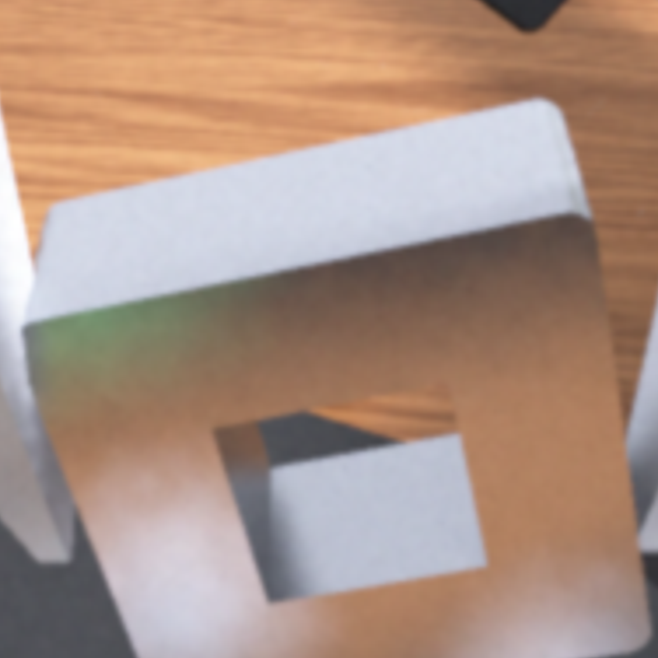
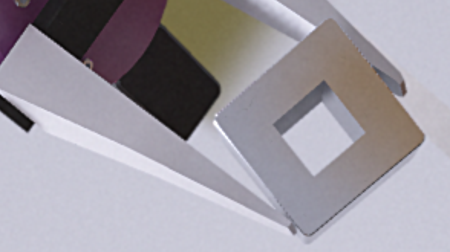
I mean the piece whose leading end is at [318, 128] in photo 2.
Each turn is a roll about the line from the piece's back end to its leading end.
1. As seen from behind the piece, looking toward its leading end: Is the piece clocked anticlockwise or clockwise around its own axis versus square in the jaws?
Anticlockwise

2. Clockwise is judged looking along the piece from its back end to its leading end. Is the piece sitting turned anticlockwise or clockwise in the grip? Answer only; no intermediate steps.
Anticlockwise

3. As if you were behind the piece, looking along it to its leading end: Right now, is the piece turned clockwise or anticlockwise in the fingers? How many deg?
12.0 degrees anticlockwise
